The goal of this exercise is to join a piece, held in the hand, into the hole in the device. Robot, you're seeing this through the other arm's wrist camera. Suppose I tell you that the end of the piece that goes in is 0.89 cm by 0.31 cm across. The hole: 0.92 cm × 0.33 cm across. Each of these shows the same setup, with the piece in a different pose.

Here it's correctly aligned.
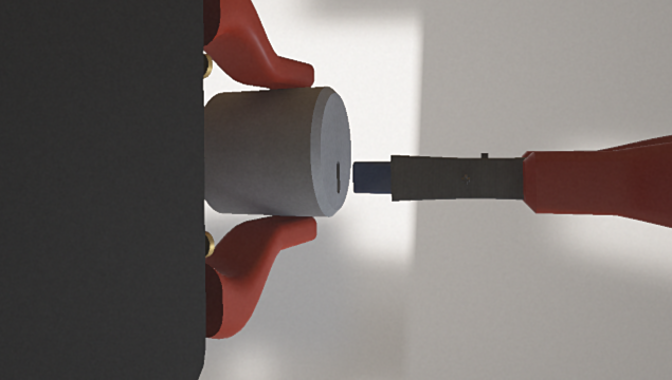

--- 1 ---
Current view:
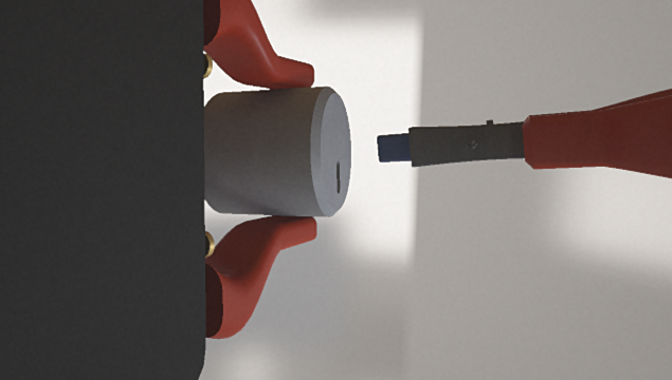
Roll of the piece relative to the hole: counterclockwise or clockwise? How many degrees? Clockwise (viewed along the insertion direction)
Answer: Counterclockwise, 4.7°
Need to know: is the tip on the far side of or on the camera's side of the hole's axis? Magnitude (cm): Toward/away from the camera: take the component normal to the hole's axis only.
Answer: Far side, 2.33 cm
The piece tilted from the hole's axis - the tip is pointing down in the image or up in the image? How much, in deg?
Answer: Down, 2.6°
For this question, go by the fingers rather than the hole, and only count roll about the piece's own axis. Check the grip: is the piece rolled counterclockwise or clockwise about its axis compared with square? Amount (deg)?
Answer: 0.0°
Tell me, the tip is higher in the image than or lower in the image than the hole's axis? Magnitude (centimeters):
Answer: Higher, 0.84 cm
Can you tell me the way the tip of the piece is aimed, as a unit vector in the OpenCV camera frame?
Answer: [-0.91, 0.07, 0.41]

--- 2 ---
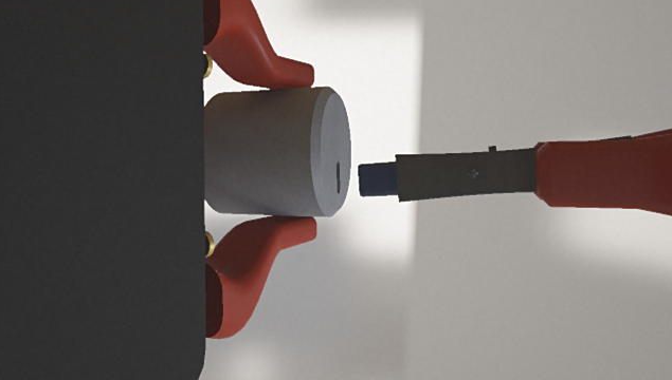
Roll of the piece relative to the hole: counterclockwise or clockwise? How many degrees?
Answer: Clockwise, 3.2°
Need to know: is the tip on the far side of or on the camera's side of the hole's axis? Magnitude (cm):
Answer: Camera's side, 0.27 cm
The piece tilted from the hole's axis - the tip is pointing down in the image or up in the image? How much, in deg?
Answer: Down, 3.8°
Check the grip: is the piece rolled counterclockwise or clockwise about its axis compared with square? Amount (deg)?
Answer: Clockwise, 3.3°
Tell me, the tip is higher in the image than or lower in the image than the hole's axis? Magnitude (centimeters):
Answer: Lower, 0.08 cm
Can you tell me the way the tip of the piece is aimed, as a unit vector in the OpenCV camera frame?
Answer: [-0.92, 0.10, 0.38]
